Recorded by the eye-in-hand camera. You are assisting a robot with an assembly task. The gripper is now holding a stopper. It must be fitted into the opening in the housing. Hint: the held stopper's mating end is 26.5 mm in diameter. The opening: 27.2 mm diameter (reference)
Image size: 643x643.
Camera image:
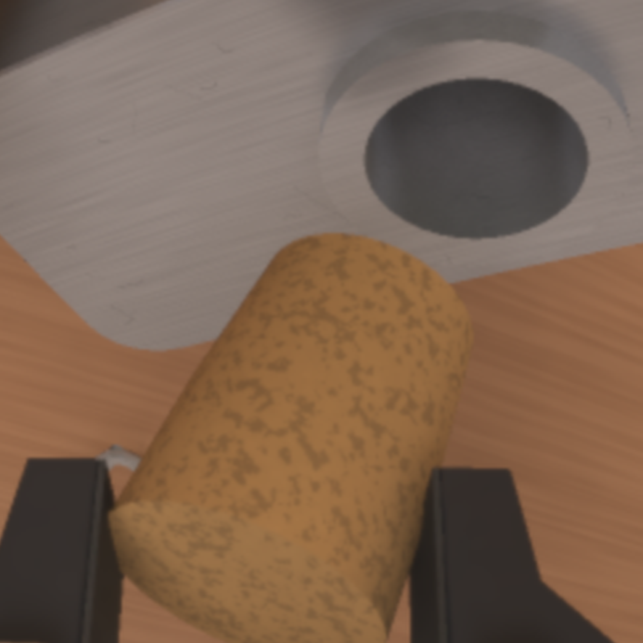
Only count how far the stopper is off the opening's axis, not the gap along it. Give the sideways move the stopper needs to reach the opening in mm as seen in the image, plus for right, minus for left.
+12 mm

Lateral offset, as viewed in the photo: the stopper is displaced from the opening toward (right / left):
Left

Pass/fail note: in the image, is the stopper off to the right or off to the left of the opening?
Off to the left

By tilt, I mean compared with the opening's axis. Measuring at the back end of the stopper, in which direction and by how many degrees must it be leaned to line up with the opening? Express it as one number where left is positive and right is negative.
-17.1°

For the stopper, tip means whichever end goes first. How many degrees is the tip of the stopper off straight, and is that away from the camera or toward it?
2.6°, away from the camera

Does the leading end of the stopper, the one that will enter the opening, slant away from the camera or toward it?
away

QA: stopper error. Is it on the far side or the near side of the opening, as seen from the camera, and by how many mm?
Near side, 2 mm

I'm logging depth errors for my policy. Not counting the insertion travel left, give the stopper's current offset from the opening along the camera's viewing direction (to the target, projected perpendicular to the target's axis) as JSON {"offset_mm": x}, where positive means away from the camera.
{"offset_mm": -2}
